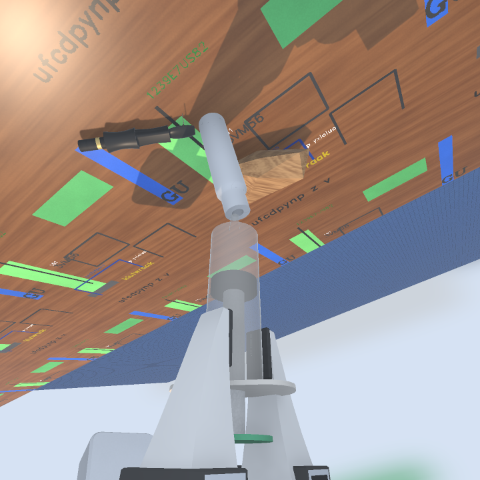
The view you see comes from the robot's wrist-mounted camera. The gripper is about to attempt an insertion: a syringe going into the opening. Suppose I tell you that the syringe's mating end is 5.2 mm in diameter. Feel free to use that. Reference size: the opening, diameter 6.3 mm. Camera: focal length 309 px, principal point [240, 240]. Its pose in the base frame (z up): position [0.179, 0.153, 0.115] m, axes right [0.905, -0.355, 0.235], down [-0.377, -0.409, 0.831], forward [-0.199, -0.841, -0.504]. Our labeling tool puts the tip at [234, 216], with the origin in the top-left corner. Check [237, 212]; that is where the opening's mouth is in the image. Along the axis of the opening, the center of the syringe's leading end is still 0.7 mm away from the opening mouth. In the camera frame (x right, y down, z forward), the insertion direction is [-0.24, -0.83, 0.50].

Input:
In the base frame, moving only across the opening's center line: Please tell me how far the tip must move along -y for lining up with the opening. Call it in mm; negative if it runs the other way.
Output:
-0.7
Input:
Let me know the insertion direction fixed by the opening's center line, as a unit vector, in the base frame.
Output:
[0.00, 0.00, -1.00]
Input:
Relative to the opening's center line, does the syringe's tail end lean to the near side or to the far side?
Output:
near side
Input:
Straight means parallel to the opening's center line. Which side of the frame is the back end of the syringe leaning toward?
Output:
Left
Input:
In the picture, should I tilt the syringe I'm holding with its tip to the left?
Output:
Yes
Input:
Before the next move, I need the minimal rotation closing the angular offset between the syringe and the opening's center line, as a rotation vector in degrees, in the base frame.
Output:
[9, 11, 0]
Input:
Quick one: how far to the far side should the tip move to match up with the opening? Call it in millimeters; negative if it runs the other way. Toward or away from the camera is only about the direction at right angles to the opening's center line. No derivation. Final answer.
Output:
-1.2
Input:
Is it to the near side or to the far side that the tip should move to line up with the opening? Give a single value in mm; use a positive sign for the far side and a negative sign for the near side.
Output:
-1.2
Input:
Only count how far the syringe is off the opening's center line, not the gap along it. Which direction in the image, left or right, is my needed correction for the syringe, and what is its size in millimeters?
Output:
Right, 2.0 mm
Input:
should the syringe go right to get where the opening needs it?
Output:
yes
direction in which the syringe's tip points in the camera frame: [0.00, -0.81, 0.58]
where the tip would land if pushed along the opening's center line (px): [234, 215]
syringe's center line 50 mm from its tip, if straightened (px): [261, 308]
